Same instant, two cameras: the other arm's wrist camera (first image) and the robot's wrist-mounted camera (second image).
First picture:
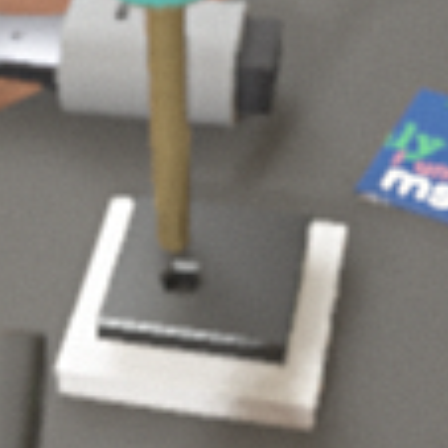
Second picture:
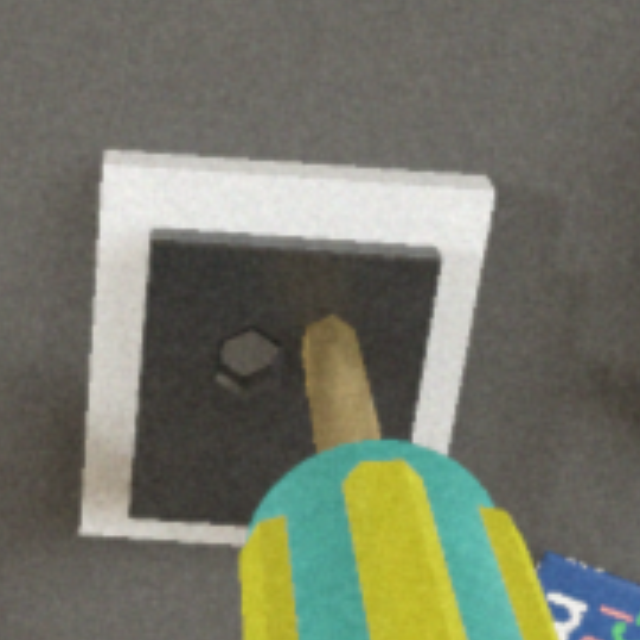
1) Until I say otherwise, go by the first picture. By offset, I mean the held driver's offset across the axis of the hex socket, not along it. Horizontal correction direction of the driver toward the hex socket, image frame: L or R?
R
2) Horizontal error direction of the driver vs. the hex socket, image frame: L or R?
L
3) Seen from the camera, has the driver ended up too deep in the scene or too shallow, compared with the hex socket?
Too deep
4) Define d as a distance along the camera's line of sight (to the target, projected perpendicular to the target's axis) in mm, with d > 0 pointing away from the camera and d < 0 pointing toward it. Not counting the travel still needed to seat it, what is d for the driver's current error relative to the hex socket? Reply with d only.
8.8
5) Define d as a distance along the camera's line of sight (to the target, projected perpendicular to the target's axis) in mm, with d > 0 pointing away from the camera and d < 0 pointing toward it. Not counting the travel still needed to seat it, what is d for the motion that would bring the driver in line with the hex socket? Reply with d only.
-8.8
